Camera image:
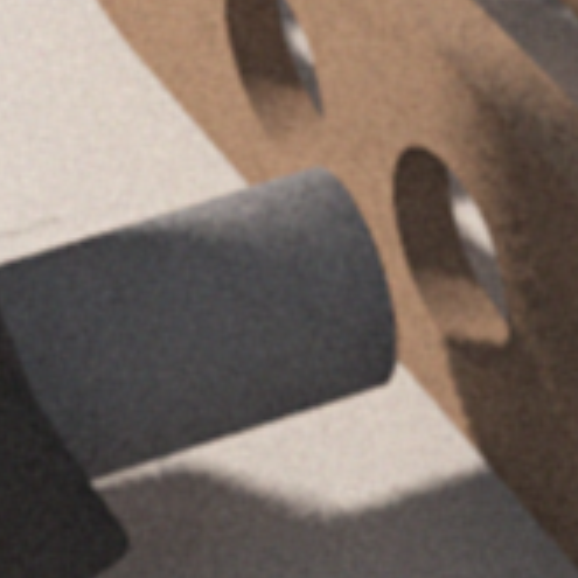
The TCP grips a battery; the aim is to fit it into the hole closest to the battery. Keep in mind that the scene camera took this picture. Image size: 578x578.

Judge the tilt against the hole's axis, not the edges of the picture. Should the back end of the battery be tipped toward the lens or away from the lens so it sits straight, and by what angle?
Toward the lens, 2°

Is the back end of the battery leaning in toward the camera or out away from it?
away

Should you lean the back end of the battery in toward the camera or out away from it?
toward

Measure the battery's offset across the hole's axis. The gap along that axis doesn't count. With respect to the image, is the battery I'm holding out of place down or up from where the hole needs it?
up

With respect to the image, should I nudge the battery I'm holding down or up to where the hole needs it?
down

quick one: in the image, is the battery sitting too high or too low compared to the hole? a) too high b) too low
a

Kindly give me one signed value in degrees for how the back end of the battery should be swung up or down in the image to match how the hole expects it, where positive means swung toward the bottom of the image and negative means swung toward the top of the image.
+3°

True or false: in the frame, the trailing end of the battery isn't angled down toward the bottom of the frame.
True
